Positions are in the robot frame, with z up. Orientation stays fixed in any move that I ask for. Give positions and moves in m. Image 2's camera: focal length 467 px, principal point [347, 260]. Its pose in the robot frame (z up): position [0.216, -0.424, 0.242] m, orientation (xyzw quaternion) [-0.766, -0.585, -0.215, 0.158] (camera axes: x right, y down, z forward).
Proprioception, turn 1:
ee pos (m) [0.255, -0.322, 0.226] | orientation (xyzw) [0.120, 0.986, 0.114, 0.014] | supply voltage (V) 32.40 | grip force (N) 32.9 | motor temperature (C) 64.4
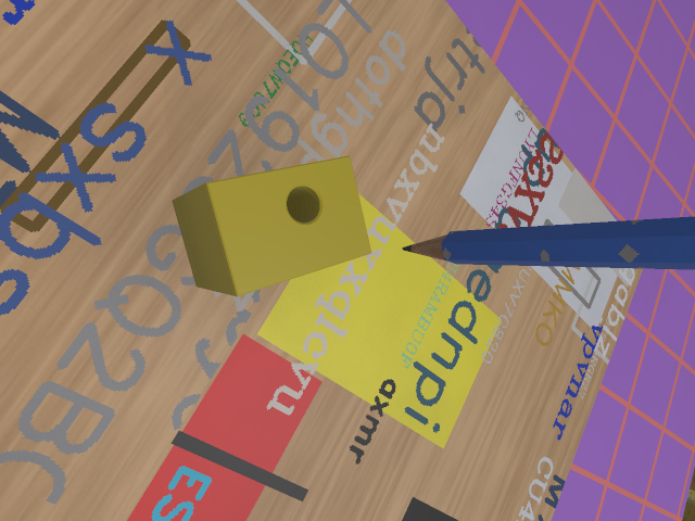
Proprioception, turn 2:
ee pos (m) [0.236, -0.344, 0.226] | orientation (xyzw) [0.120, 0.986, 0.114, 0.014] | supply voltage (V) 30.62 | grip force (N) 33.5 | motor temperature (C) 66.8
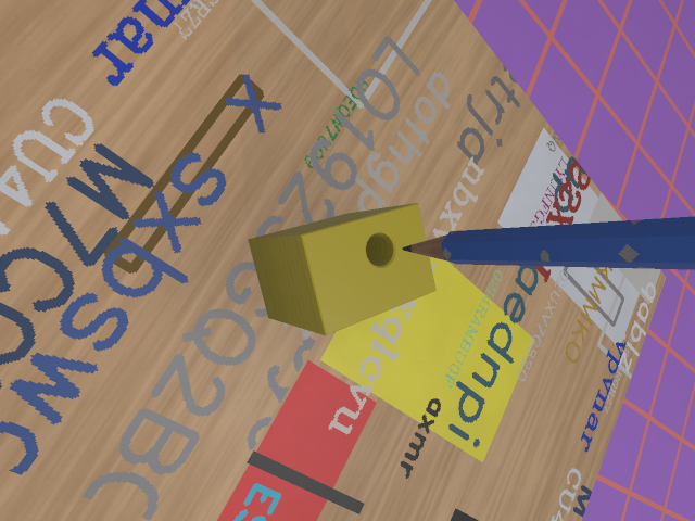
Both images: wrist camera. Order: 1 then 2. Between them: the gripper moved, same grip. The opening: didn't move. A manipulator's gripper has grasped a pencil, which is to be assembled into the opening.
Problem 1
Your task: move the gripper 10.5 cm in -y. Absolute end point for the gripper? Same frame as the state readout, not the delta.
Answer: [0.236, -0.449, 0.226]
